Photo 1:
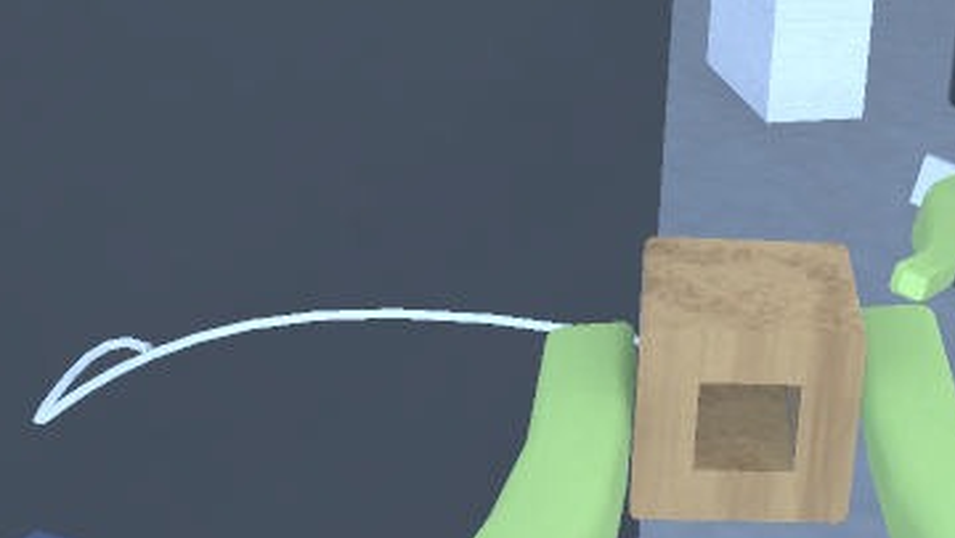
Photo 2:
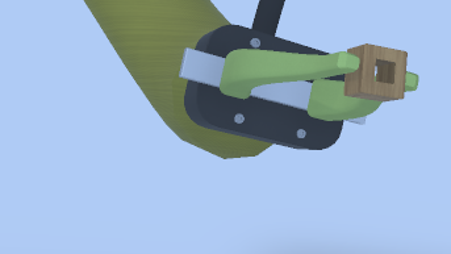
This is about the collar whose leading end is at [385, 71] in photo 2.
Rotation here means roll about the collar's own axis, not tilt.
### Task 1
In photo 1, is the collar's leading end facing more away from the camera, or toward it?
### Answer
Away
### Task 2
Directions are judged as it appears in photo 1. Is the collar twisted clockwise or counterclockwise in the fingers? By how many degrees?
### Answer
7 deg clockwise
